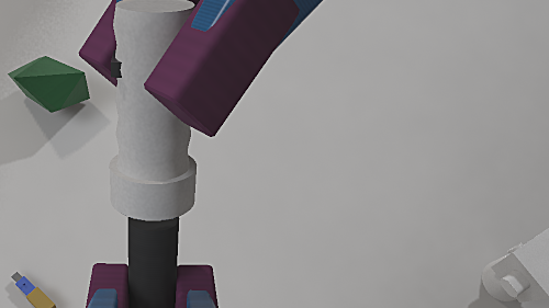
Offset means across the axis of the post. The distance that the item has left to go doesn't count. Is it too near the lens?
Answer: Yes

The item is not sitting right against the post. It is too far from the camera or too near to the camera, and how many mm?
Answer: Too near to the camera, by 12.0 mm.
